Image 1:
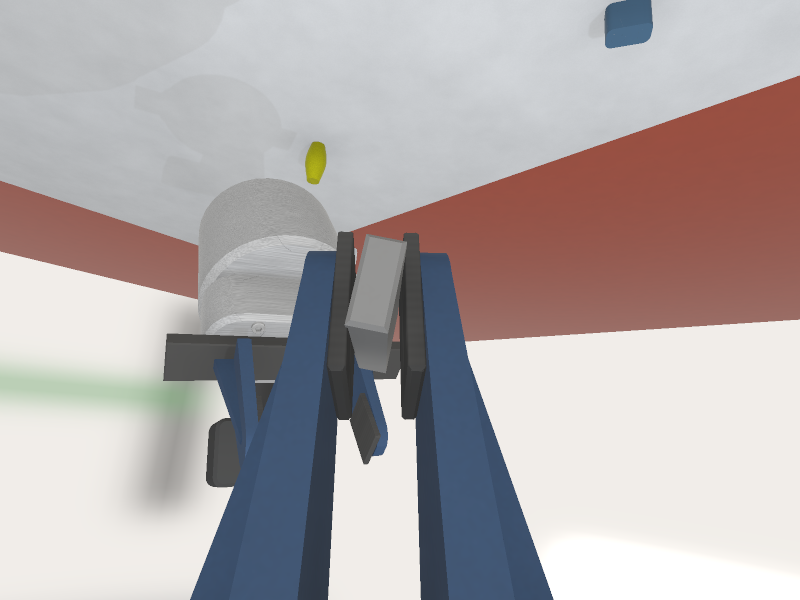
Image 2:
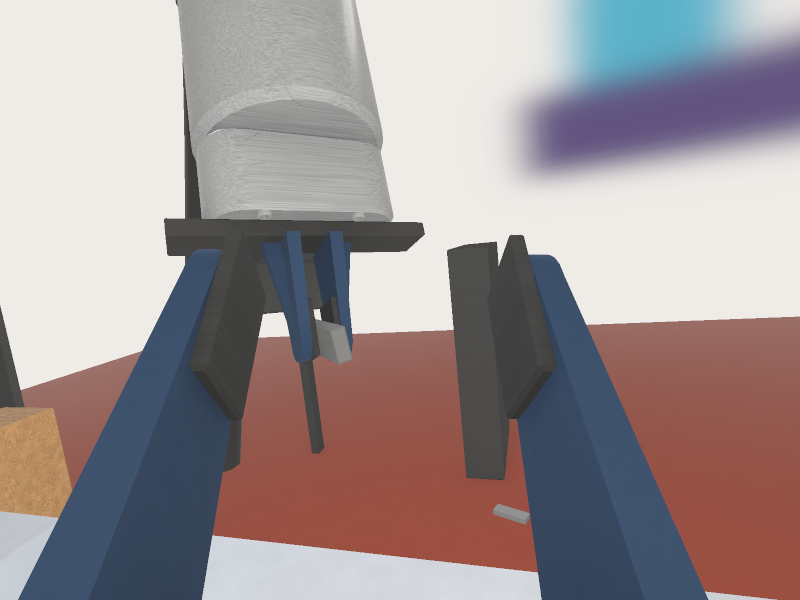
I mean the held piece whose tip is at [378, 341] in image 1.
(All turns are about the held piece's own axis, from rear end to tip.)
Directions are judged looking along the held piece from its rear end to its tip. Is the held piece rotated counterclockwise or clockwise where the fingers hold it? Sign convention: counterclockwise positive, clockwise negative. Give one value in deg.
-11
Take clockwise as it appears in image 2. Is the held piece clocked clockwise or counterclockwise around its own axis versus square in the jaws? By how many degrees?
counterclockwise, 11°
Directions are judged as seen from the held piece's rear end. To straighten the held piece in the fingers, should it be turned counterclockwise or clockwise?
counterclockwise
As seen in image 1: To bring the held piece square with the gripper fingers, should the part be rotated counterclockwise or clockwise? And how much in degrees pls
counterclockwise, 11°
